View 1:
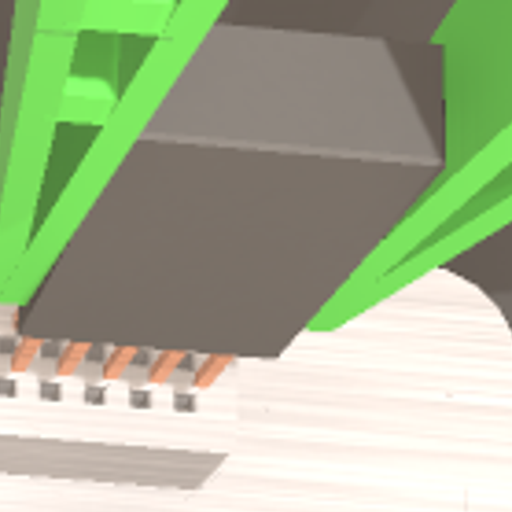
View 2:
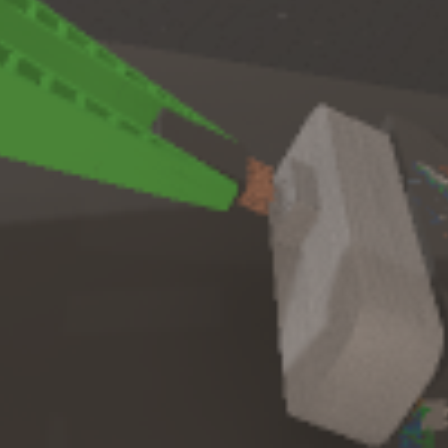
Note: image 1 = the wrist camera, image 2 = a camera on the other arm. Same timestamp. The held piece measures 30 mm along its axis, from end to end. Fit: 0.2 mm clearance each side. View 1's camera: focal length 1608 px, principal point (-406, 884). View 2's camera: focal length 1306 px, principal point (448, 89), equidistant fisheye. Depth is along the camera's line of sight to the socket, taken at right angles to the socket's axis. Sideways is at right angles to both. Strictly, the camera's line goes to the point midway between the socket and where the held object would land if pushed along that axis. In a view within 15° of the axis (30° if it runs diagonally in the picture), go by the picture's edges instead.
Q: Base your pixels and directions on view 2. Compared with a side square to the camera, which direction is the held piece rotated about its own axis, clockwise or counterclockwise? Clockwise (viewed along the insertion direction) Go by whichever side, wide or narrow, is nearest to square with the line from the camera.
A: clockwise
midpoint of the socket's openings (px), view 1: (96, 372)
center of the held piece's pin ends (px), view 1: (110, 352)
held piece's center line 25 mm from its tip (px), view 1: (251, 142)
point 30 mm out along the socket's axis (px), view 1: (264, 124)
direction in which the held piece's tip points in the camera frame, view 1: [-0.03, 0.18, 0.98]
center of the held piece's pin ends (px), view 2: (269, 191)
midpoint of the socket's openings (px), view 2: (281, 196)
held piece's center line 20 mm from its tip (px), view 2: (191, 155)
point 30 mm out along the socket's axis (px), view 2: (165, 143)
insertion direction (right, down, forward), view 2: [0.84, 0.42, 0.34]
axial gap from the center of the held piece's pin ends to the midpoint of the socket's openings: 3.2 mm
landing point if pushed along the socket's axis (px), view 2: (281, 196)
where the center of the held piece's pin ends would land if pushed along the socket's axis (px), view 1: (96, 372)
